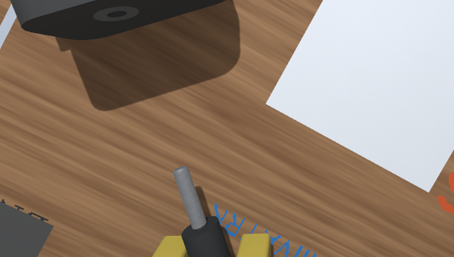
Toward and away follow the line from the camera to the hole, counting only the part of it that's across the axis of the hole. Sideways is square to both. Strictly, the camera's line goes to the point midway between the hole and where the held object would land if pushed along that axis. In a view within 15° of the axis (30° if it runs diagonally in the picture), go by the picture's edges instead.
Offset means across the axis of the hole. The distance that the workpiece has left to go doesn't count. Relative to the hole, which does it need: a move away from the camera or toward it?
toward
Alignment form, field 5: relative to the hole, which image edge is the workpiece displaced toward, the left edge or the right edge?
Right edge
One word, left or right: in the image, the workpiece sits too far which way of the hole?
right
